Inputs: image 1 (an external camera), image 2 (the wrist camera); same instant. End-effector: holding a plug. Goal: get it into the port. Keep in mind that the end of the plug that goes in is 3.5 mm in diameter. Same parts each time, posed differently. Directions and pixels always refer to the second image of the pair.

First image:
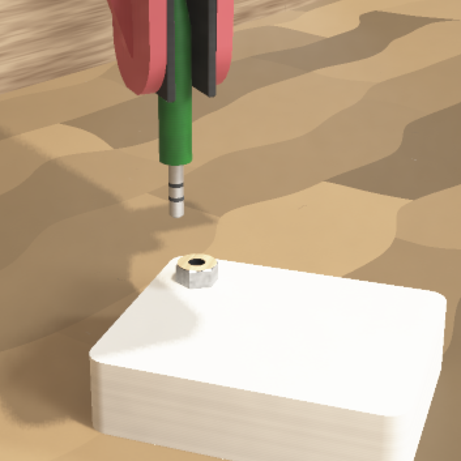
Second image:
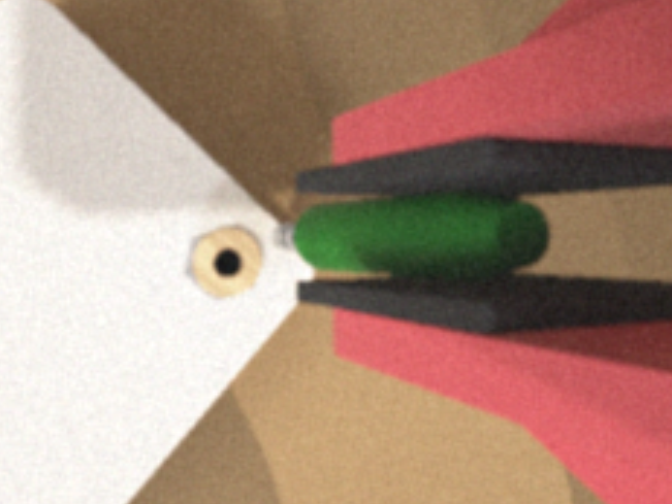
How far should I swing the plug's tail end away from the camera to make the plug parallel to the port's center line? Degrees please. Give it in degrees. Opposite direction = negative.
0
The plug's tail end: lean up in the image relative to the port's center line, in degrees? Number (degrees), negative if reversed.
0
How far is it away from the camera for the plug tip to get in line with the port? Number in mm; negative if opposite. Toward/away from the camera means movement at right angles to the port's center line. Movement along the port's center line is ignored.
-3.9
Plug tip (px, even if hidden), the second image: [283, 237]

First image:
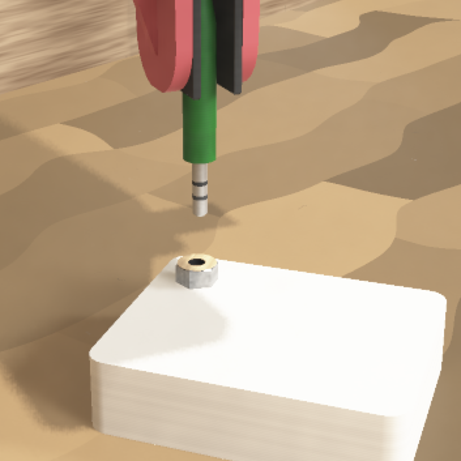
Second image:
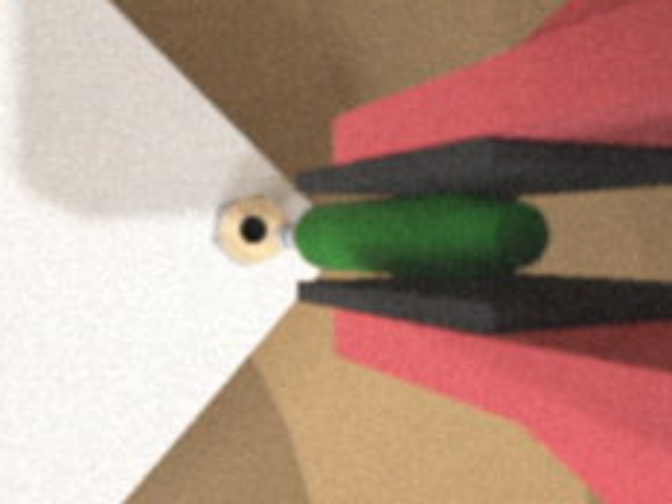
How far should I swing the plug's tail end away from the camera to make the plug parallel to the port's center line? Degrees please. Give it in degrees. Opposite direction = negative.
0
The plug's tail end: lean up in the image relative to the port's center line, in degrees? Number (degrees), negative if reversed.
0
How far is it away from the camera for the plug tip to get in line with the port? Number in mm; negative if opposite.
-0.3
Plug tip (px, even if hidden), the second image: [284, 236]
